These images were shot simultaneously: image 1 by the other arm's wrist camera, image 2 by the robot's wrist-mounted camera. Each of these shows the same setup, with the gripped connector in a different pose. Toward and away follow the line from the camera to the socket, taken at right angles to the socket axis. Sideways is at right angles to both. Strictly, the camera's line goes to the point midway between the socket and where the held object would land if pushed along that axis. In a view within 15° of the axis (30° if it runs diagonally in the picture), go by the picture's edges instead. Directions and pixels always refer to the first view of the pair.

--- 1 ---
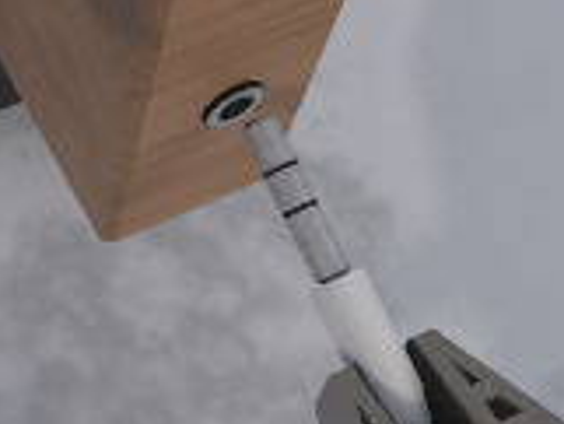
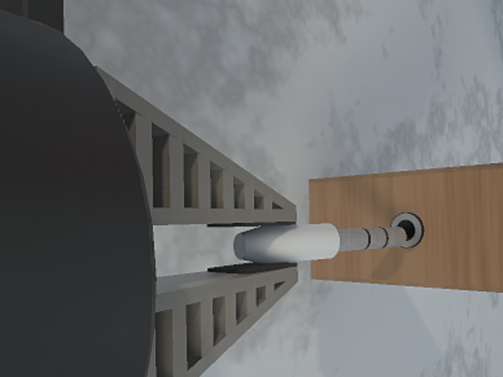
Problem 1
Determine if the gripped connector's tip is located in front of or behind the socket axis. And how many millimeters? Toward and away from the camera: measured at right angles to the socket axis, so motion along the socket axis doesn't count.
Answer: behind, 0.9 mm
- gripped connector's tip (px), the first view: (255, 119)
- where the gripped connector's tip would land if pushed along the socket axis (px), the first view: (245, 104)
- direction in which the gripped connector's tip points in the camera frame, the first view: [-0.39, -0.89, 0.22]
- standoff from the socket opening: 3.4 mm

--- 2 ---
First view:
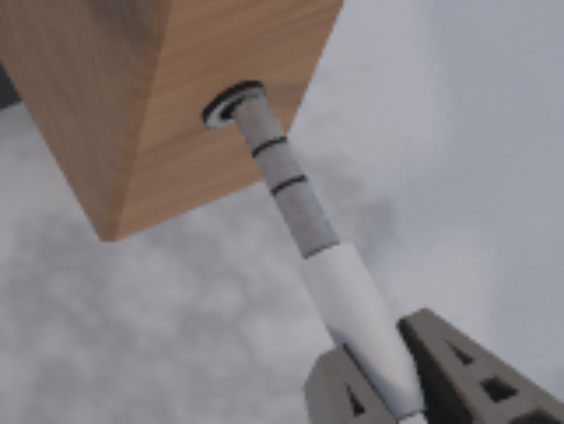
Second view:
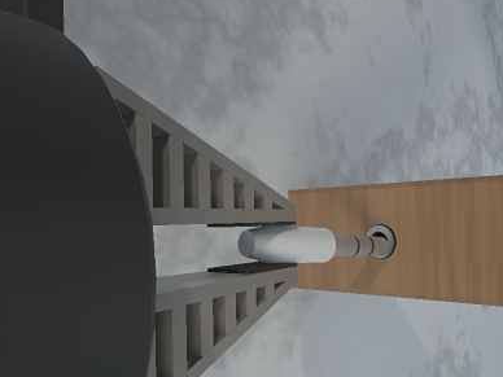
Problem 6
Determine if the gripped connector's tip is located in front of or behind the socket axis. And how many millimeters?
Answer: in front, 0.6 mm
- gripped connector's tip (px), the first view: (246, 102)
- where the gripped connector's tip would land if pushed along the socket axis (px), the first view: (245, 100)
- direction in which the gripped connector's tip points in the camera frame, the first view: [-0.34, -0.85, 0.41]
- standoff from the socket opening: 0.4 mm

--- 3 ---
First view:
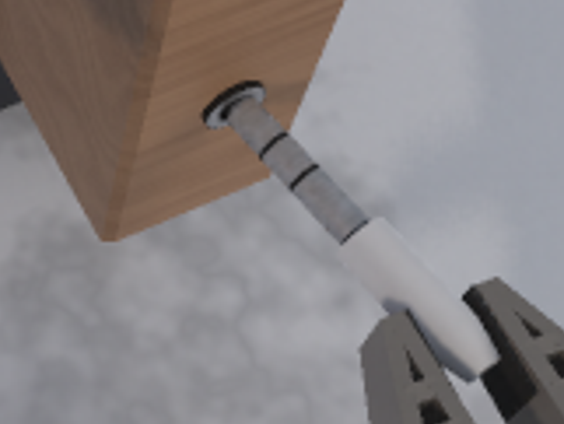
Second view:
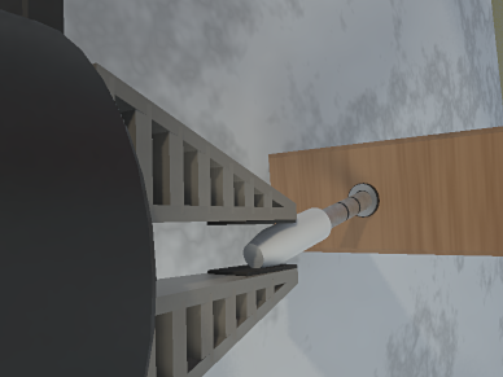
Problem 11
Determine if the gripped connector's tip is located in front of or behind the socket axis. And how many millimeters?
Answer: in front, 1.3 mm
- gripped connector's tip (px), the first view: (238, 107)
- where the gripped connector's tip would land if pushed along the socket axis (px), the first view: (236, 104)
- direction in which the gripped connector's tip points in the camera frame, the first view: [-0.57, -0.71, 0.41]
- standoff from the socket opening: 0.6 mm

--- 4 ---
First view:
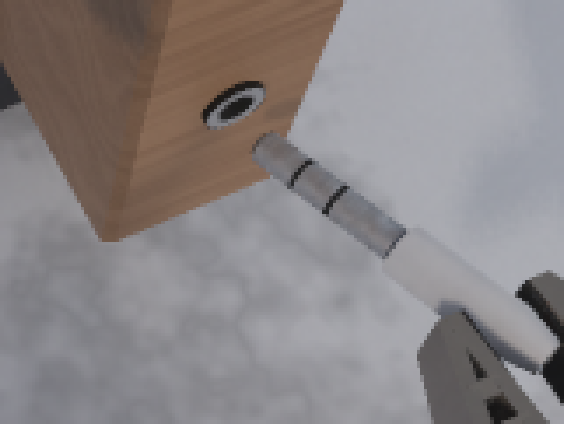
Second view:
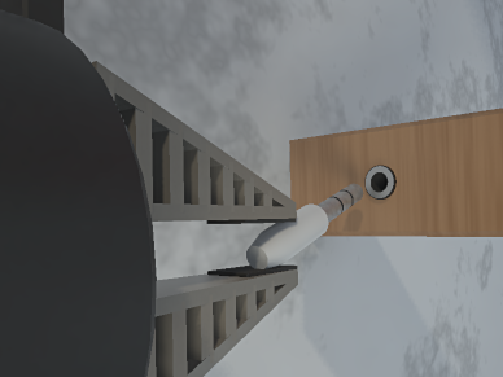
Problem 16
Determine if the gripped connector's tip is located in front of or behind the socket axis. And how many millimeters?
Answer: behind, 7.0 mm
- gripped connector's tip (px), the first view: (259, 143)
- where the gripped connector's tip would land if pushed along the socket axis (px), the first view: (244, 120)
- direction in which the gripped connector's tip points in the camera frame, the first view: [-0.67, -0.58, 0.47]
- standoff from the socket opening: 5.2 mm
